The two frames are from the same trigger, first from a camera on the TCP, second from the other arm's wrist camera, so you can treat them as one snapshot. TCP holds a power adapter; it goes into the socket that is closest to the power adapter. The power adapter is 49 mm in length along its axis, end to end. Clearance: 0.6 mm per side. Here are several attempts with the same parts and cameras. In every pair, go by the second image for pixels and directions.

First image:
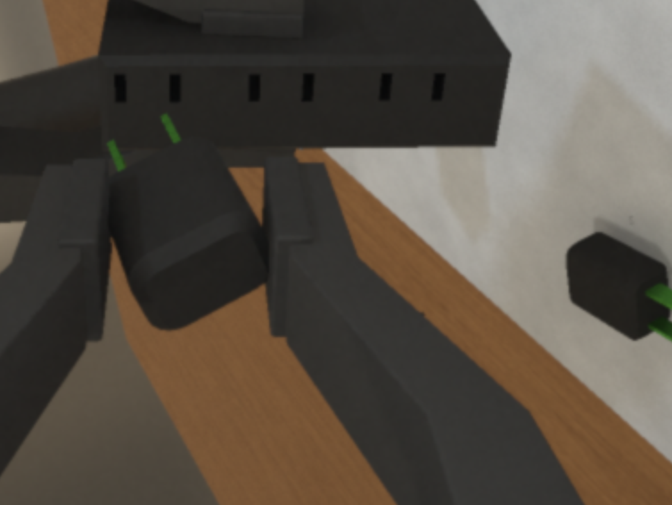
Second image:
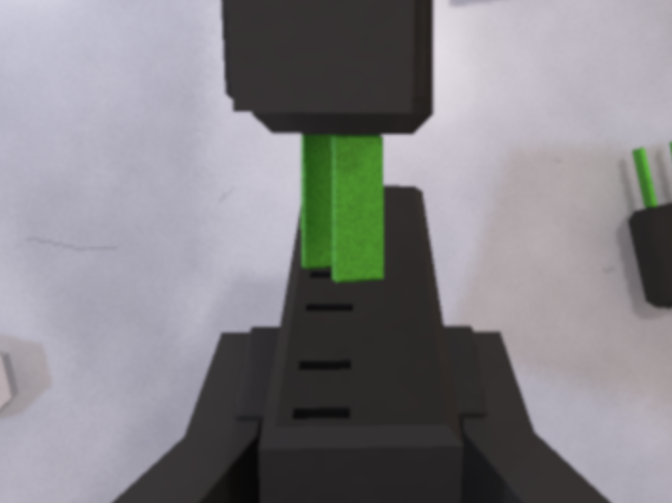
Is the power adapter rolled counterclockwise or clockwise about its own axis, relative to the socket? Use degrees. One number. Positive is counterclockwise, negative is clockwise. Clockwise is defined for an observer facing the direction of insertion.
21

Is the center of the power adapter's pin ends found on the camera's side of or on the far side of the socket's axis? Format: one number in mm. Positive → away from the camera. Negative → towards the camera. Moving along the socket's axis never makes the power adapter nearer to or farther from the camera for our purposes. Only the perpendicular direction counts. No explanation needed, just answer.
-0.8

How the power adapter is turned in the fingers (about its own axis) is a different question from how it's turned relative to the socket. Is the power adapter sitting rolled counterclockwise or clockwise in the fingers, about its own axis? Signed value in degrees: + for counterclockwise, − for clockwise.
21

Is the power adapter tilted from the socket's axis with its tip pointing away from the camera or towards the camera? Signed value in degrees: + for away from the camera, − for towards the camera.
-16
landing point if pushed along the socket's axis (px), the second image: (341, 390)
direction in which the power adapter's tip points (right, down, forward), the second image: [0.00, 1.00, 0.07]

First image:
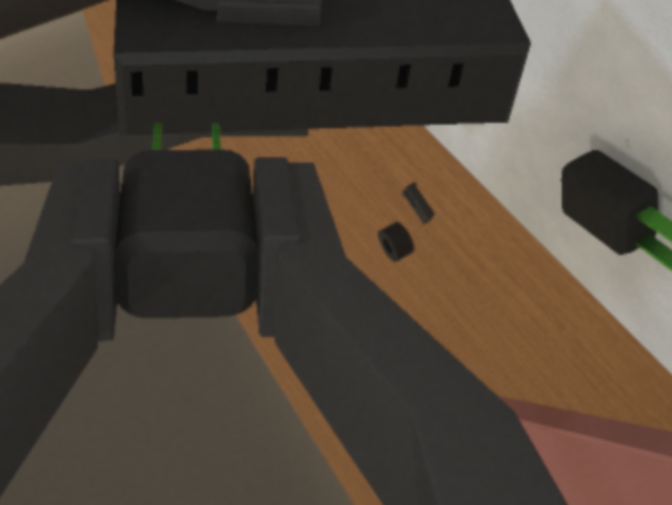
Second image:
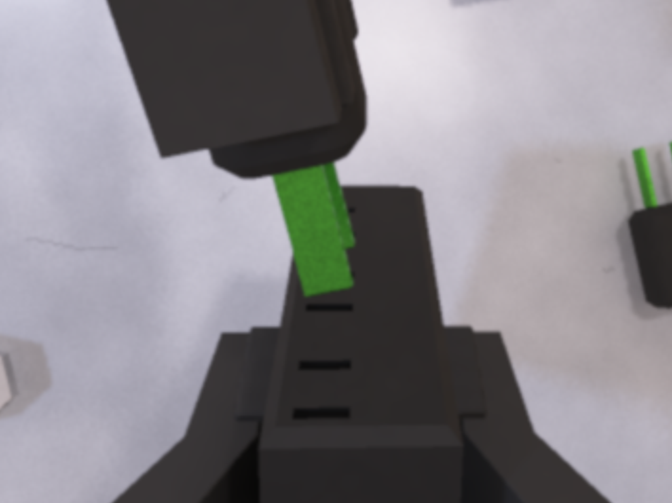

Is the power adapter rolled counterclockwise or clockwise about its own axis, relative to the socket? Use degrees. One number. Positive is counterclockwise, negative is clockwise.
-1

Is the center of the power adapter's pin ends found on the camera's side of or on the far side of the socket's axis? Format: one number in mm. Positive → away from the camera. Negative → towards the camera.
4.6

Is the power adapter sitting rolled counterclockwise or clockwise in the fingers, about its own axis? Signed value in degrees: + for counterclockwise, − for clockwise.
0

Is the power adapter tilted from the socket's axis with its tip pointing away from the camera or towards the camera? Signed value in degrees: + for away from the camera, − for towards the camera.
1
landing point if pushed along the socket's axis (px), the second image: (332, 370)
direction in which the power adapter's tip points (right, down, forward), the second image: [0.19, 0.91, 0.38]

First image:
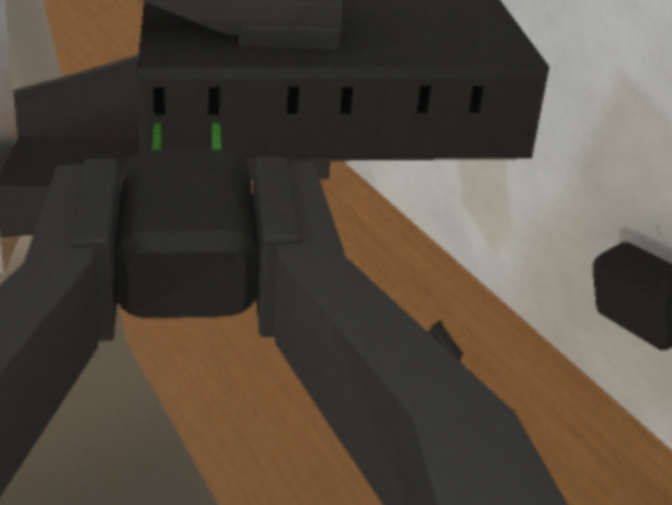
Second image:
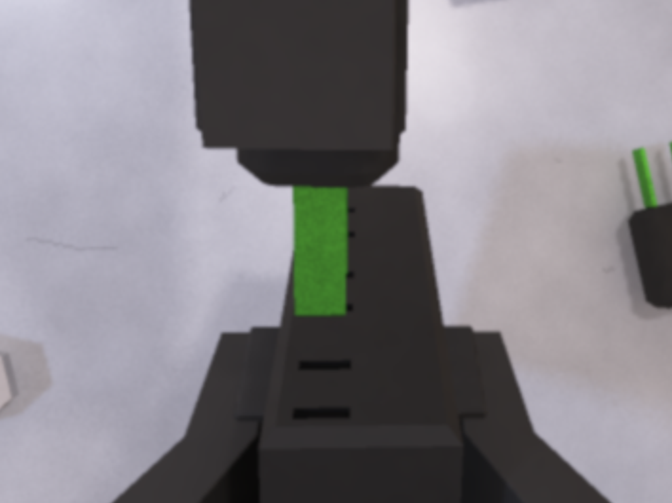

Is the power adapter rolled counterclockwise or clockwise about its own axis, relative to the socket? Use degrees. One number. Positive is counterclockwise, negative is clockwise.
0

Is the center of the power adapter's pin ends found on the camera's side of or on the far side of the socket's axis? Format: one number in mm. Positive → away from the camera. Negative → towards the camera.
0.0

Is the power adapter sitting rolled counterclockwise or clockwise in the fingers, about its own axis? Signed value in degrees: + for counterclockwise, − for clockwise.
0

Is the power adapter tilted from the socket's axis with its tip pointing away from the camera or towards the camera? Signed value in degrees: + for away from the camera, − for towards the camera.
0
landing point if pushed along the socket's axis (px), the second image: (323, 388)
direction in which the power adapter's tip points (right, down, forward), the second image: [-0.03, 0.94, 0.34]

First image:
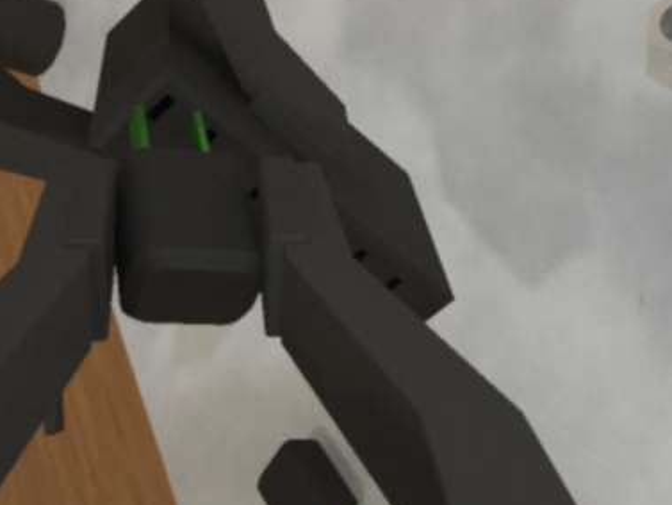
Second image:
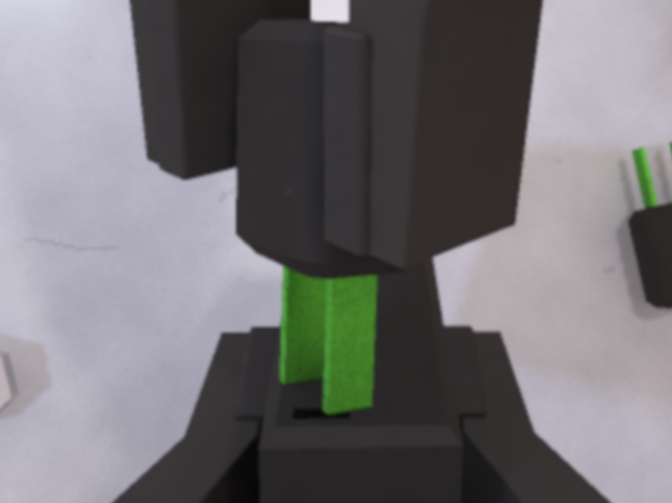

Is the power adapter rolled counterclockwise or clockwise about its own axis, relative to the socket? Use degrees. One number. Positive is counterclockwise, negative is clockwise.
30

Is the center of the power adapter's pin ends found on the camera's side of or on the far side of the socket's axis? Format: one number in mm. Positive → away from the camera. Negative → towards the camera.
-4.6

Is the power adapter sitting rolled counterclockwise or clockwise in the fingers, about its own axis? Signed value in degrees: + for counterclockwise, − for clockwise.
-14

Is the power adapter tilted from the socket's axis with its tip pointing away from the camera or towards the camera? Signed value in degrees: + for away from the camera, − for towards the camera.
-12
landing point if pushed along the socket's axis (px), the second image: (324, 405)
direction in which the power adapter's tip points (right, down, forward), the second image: [-0.05, 0.99, 0.14]
